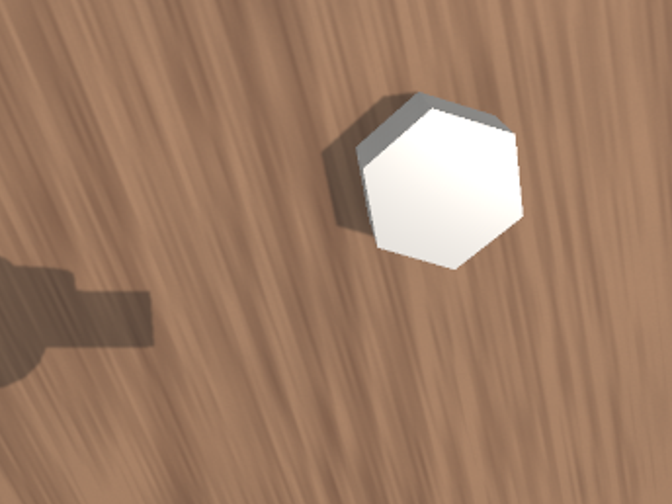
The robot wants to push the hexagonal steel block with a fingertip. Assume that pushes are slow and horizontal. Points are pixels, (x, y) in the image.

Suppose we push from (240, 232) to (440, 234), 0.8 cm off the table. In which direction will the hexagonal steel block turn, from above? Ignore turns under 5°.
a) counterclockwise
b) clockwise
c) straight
a
